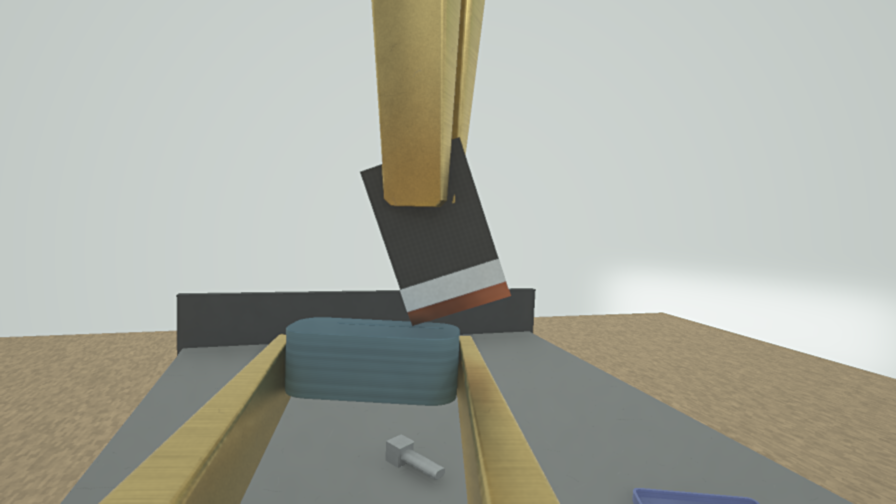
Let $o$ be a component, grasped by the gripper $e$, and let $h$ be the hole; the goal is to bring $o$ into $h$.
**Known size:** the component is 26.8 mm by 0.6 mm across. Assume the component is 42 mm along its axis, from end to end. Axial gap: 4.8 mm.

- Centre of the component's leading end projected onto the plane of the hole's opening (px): (460, 329)
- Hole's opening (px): (390, 325)
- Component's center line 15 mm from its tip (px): (442, 256)
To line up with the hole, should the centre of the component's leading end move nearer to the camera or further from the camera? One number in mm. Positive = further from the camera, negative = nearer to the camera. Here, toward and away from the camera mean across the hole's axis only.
2.2
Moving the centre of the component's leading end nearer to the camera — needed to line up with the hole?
No
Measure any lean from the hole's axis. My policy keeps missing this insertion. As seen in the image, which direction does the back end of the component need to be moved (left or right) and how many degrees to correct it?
Right, 21 degrees
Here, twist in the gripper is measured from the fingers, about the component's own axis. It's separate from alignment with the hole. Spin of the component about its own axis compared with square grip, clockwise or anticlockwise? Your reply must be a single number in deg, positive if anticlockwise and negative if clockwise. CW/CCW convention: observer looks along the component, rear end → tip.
17
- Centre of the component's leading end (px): (461, 310)
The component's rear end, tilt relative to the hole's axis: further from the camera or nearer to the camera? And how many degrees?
Nearer, 1°
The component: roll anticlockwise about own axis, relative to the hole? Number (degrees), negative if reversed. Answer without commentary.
-2
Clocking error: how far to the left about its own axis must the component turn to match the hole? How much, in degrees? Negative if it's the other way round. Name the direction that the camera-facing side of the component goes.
-2
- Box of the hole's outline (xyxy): [337, 322, 443, 328]
